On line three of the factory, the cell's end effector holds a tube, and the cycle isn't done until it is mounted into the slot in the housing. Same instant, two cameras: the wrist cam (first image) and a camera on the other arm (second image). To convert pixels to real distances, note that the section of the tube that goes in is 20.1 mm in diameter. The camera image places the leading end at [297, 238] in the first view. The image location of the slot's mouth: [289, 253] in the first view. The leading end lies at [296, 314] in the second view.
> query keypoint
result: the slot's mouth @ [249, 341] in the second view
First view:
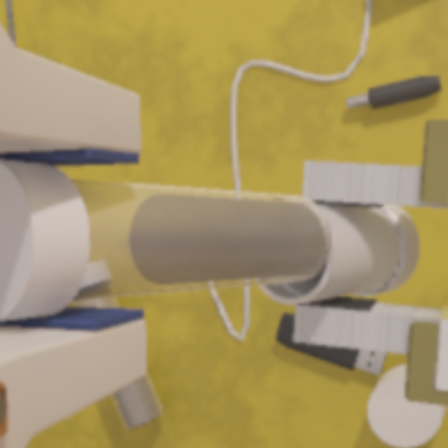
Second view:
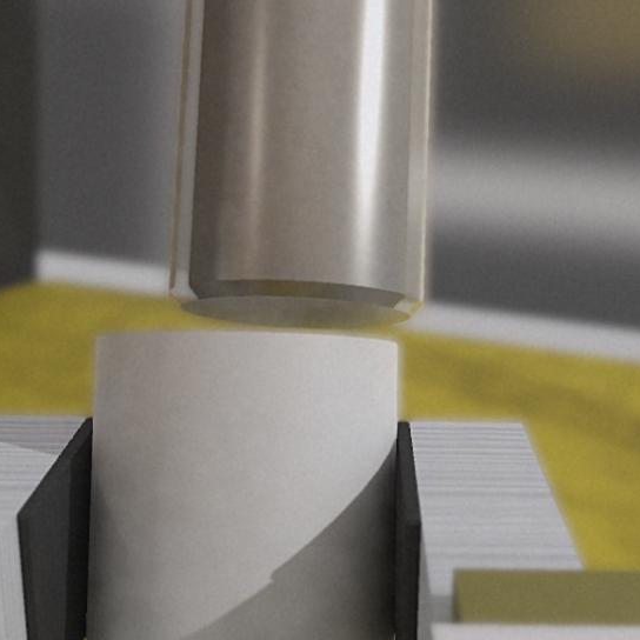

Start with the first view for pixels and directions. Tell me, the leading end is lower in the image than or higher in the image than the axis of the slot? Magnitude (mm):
Higher, 3.4 mm

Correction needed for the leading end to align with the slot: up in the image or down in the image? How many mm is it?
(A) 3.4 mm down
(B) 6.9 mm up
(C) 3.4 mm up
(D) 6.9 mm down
A

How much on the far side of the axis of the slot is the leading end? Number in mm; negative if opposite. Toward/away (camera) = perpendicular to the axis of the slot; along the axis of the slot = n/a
-4.1

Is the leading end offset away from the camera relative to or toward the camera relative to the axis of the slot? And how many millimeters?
Toward, 4.1 mm

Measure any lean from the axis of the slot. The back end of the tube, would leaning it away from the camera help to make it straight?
No

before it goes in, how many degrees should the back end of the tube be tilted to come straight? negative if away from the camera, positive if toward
+2°

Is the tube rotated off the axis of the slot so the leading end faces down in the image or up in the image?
Down

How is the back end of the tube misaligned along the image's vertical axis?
Tilted up

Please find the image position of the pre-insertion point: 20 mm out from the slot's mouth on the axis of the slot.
[239, 257]

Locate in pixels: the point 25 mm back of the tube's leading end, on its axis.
[229, 239]

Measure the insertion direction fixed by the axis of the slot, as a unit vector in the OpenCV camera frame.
[0.55, -0.05, 0.83]

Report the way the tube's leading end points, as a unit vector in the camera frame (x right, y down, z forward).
[0.59, -0.03, 0.81]

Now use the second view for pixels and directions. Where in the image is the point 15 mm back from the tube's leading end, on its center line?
[304, 129]

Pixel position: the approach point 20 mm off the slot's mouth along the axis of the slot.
[254, 102]

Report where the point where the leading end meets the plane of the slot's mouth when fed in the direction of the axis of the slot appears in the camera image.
[295, 339]

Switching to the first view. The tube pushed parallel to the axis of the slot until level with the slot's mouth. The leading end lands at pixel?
[302, 238]
